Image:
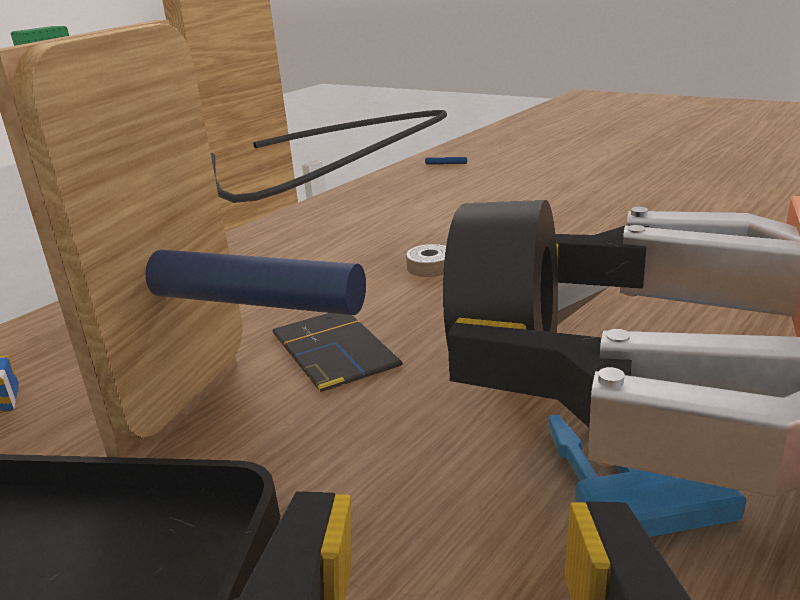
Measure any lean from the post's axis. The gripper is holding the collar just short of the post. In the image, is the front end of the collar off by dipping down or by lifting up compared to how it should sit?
down
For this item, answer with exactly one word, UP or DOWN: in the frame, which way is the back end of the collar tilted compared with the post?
UP
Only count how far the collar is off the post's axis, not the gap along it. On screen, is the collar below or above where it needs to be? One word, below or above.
above
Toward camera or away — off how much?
4.1 mm away from the camera.
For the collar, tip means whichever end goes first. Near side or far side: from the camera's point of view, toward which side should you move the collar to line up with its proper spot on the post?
Near side
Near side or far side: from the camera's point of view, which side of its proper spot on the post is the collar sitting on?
Far side
